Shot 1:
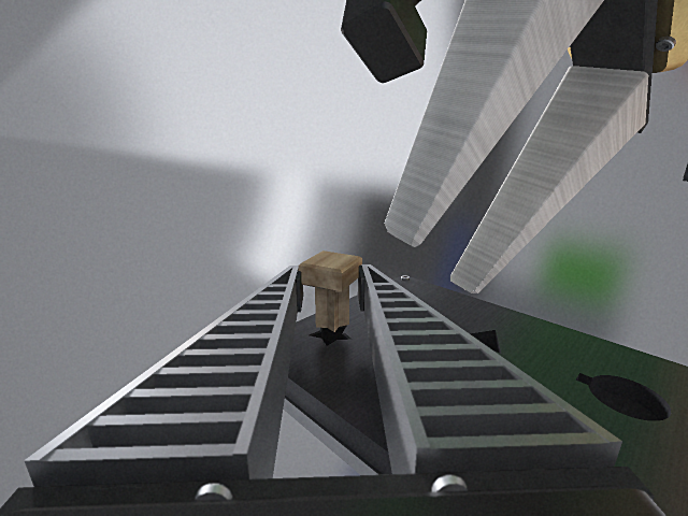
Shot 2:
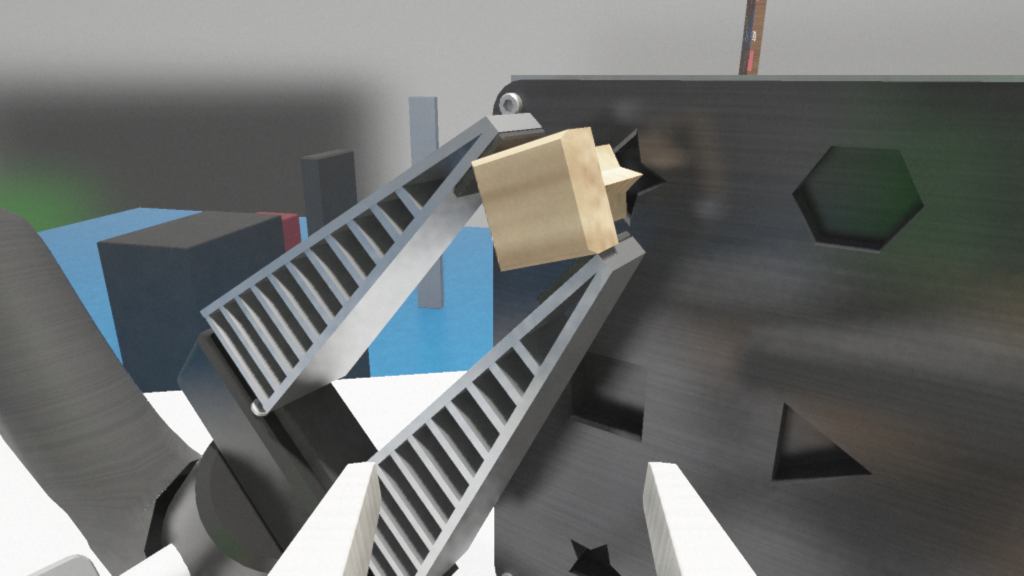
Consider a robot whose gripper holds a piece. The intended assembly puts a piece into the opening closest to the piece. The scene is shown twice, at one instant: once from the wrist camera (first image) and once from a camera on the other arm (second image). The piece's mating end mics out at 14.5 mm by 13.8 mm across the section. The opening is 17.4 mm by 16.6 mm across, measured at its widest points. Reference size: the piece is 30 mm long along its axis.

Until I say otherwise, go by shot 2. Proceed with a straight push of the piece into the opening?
No. Twist the piece 19° clockwise, as seen from its back end. Then slide it straight in.
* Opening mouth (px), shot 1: (331, 333)
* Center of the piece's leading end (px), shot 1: (331, 323)
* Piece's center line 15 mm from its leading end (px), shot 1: (331, 291)
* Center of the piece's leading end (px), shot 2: (607, 183)
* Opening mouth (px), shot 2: (618, 177)
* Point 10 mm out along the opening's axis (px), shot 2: (597, 183)
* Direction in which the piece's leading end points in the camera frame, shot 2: [0.56, -0.26, 0.79]
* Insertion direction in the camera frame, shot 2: [0.56, -0.26, 0.79]
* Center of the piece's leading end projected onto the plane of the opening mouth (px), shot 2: (618, 180)
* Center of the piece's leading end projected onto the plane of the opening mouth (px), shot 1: (332, 333)

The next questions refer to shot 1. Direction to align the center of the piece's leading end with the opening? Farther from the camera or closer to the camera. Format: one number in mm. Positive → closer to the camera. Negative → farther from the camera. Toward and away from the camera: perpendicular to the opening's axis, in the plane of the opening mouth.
-0.4
